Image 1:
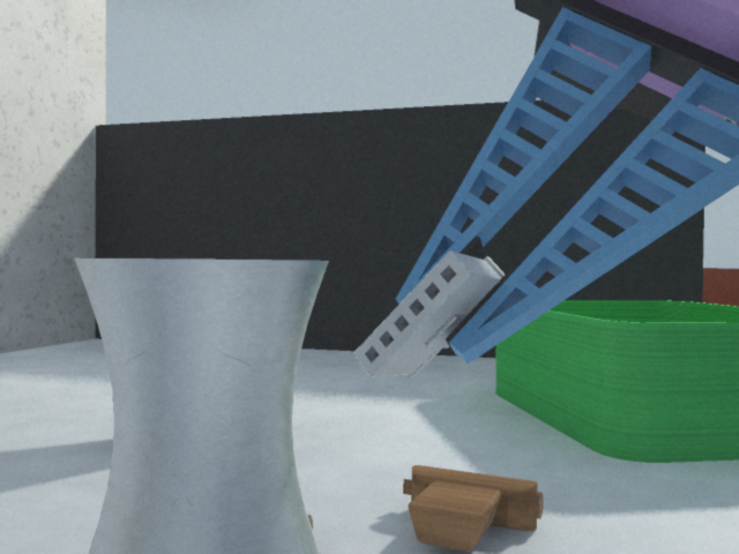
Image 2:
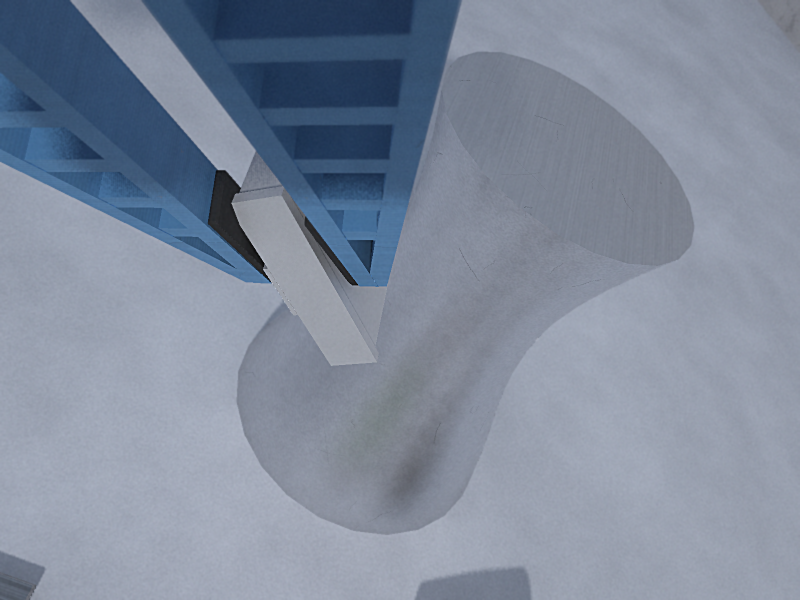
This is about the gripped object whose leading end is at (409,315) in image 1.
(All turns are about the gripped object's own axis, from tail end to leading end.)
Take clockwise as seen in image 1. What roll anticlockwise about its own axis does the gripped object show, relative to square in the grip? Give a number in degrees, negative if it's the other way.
-12

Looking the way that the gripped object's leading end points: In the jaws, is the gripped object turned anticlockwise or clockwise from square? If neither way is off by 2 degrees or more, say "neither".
anticlockwise

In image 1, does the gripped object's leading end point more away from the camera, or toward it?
toward

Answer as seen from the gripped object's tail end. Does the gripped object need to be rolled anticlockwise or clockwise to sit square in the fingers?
clockwise
